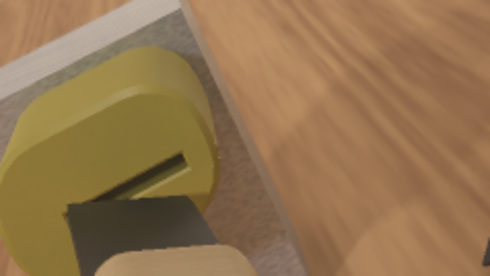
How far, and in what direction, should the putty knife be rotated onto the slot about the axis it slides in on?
26 degrees counterclockwise

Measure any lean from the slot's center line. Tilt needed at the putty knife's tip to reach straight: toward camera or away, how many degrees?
Toward, 4°

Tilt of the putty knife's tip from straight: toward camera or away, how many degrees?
Away, 4°

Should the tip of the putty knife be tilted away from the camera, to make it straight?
No

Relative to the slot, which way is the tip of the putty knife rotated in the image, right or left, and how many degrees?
Left, 7 degrees

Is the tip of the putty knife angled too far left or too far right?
Too far left

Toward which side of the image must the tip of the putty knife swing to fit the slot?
Right
